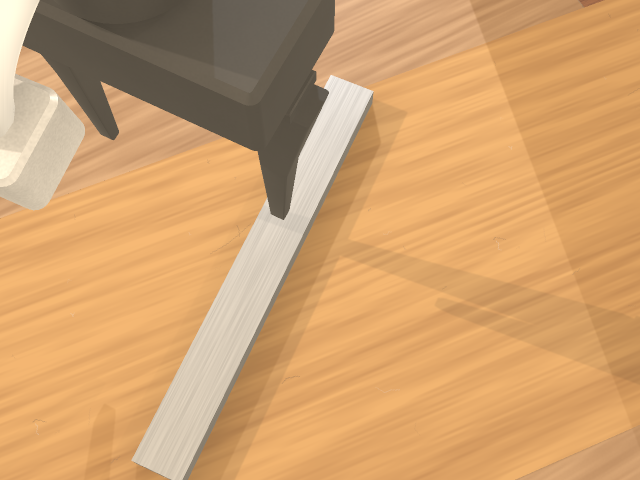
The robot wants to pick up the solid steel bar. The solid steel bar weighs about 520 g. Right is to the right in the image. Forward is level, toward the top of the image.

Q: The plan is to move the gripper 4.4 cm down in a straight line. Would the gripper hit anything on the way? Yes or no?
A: Yes
